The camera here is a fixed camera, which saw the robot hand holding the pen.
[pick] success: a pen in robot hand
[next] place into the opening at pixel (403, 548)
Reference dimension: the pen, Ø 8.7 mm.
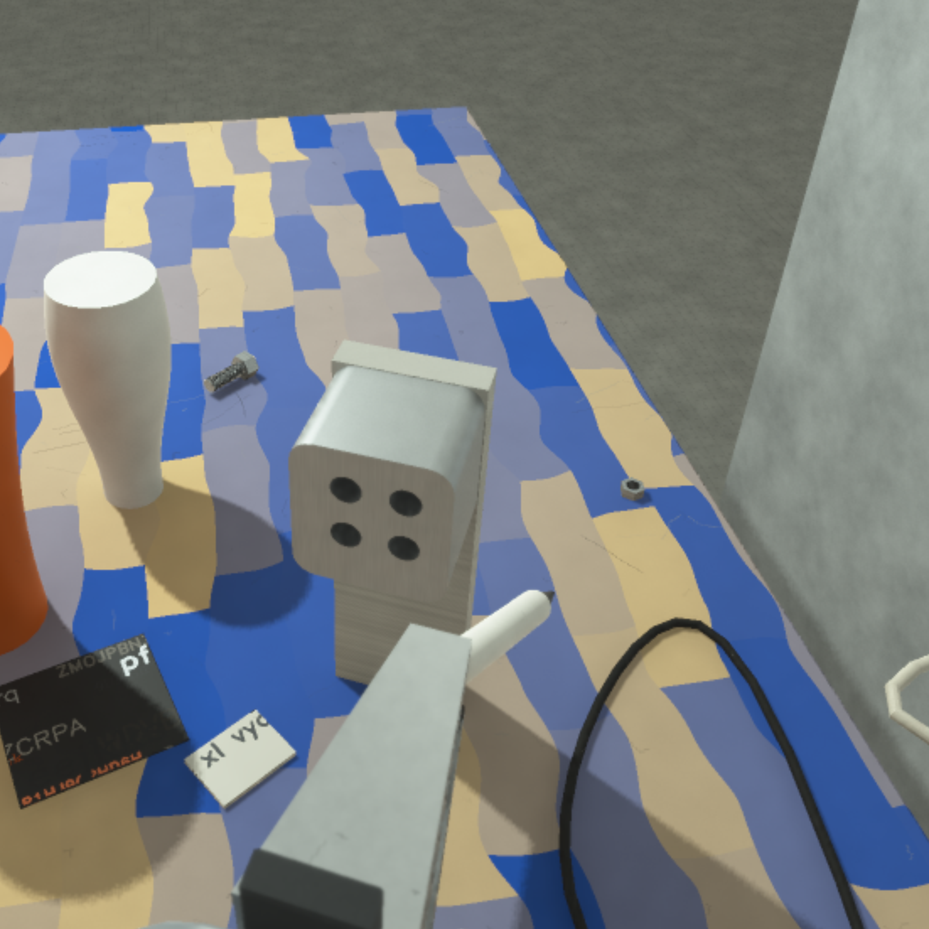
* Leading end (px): (553, 592)
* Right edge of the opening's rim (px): (419, 553)
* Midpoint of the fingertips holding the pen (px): (437, 674)
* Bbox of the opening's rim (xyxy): [387, 535, 419, 560]
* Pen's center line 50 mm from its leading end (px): (496, 635)
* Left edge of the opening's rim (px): (387, 543)
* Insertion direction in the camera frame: [0.31, -0.55, 0.77]
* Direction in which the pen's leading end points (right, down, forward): [0.44, 0.00, 0.90]
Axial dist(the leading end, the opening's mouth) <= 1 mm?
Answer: Yes
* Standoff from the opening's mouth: 0.4 mm
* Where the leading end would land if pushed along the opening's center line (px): (553, 591)
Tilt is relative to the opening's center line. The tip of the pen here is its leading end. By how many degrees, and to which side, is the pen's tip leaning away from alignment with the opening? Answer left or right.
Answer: 15 degrees, right
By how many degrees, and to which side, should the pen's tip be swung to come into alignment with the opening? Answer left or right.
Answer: 15 degrees, left
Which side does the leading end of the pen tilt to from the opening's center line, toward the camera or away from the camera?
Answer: Away
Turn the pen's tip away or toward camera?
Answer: toward
